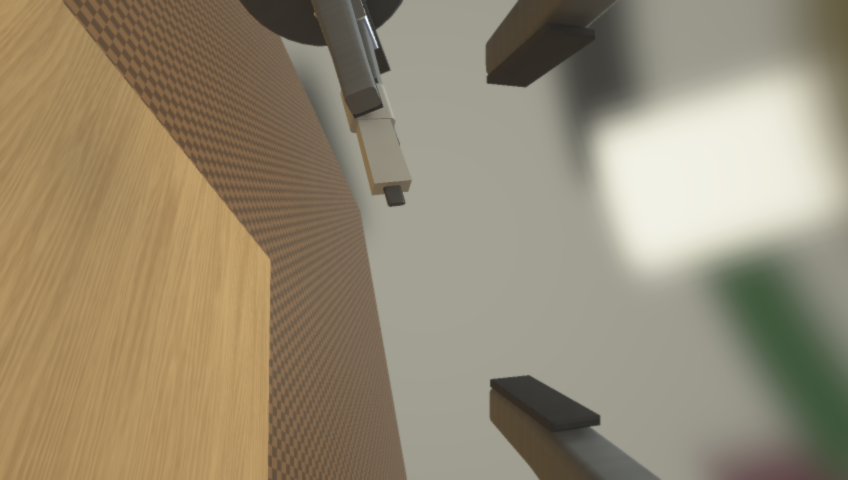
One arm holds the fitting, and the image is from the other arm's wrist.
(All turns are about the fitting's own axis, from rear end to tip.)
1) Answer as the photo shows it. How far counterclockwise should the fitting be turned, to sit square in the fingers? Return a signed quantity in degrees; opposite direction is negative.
26.0
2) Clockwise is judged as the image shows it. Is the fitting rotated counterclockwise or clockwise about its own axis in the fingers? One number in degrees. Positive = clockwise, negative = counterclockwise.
26.0
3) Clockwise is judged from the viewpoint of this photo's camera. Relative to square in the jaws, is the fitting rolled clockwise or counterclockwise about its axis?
clockwise
